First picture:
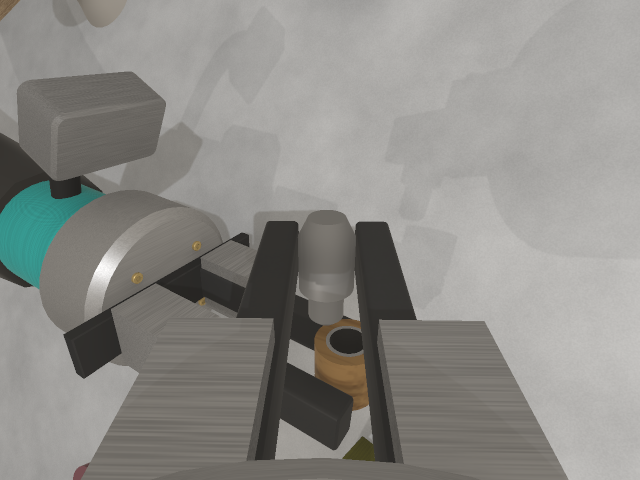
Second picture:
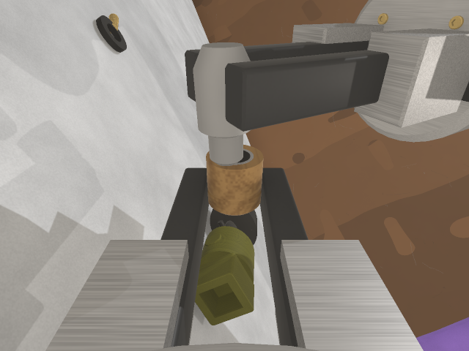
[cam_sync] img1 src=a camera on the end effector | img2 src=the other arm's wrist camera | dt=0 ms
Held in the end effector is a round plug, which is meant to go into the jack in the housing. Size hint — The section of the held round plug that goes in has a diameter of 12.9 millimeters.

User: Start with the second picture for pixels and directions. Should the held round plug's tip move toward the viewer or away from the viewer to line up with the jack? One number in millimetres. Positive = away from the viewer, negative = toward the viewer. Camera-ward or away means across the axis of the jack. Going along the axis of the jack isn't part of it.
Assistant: 11.1
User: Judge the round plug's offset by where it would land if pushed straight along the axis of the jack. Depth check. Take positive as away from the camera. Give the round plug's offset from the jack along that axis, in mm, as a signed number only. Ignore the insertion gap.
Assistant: -11.1
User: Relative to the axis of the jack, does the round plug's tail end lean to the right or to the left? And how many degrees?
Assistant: left, 1.4°
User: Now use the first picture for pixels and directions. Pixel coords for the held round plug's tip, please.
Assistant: (325, 317)
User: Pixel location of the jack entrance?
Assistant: (348, 340)
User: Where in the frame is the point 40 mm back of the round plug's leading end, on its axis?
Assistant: (327, 219)
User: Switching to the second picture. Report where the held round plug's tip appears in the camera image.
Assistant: (226, 160)
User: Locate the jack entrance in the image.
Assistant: (234, 155)
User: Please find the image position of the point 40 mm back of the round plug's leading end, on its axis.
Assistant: (222, 48)
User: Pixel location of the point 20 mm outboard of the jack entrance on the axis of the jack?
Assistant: (234, 109)
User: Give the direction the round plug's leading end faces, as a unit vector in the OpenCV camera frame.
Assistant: [0.02, 0.86, 0.52]
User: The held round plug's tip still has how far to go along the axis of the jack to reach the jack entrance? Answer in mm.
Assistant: 3.5 mm
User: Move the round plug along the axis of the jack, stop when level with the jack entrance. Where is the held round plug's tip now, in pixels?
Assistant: (226, 168)
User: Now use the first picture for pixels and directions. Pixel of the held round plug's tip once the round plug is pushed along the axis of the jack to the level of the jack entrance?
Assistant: (325, 325)
